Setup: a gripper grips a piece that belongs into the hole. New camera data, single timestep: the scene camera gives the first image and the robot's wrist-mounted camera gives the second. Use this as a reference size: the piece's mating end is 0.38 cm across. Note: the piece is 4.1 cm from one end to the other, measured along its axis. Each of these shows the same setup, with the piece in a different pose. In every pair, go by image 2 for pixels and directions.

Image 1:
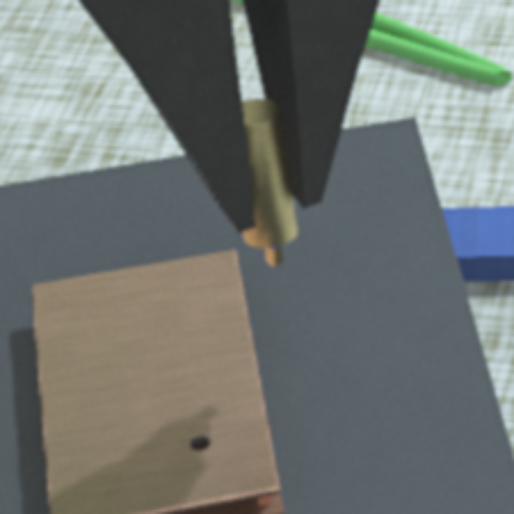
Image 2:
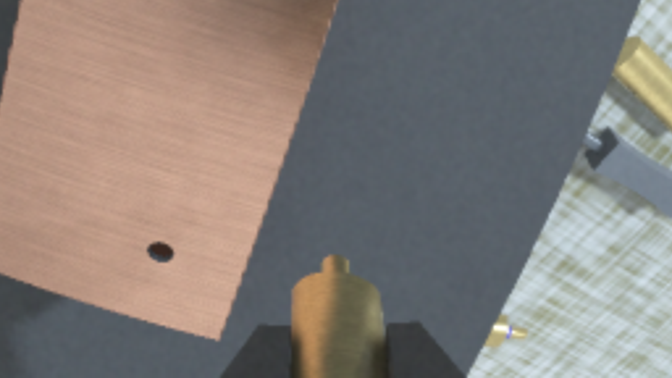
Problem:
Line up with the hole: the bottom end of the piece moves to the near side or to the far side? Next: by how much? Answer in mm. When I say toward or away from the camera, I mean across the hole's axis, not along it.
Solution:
22.1 mm to the far side
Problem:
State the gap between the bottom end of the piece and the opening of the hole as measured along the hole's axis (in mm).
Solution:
25.9

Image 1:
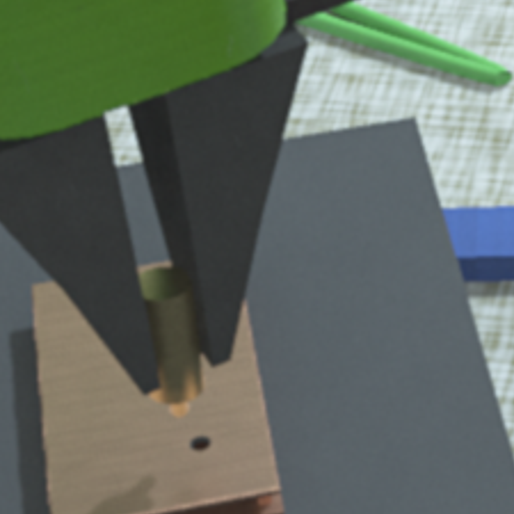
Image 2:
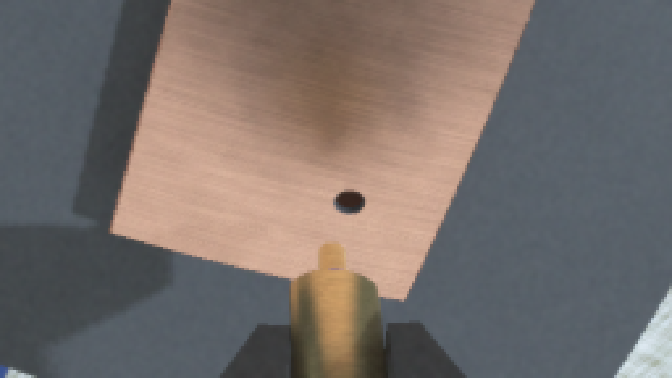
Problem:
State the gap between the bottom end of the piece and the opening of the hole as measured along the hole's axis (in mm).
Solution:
11.8

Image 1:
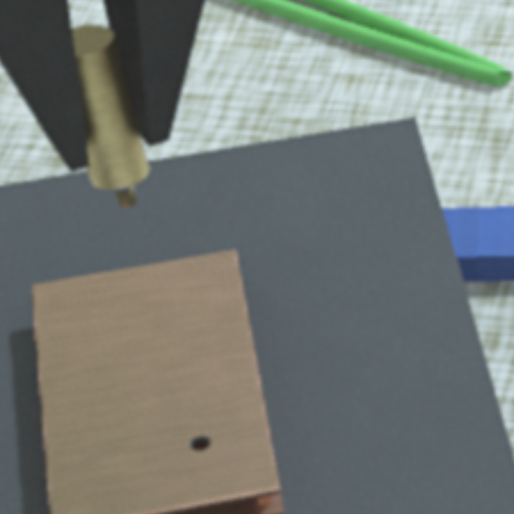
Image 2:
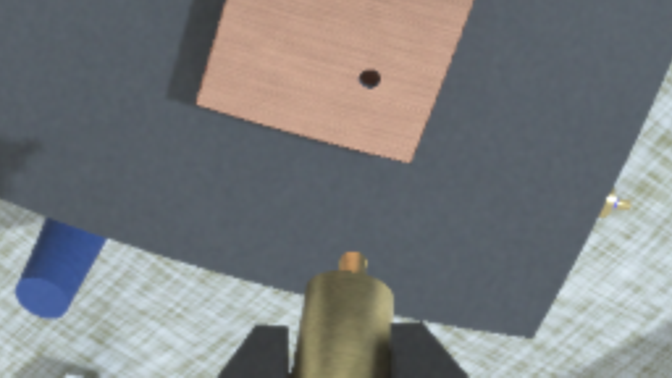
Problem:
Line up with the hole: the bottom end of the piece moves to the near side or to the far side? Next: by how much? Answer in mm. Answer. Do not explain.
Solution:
4.1 mm to the far side
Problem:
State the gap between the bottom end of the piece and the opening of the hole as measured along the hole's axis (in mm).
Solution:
67.0

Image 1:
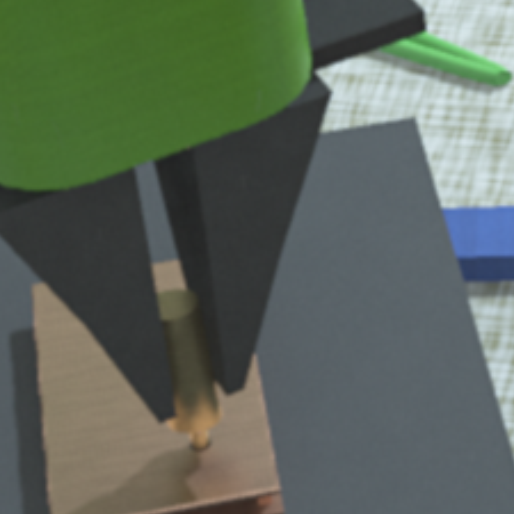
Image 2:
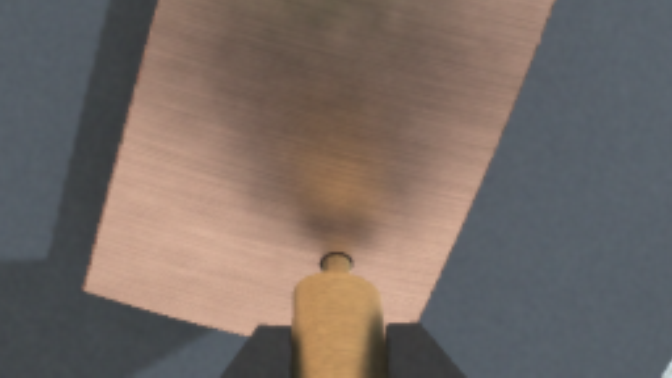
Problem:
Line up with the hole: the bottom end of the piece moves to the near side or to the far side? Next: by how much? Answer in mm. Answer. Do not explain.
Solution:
0.0 mm
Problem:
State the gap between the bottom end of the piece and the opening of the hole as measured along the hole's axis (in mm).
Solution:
0.2
